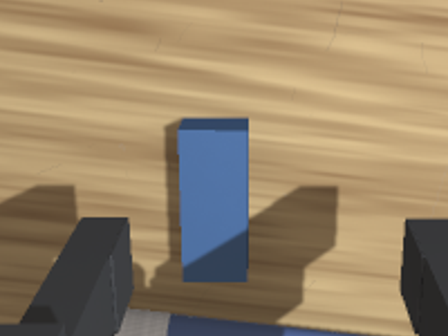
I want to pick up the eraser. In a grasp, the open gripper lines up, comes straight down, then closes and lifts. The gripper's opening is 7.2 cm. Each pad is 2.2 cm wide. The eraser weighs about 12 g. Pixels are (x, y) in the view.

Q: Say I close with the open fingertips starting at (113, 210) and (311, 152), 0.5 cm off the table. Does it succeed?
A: Yes.
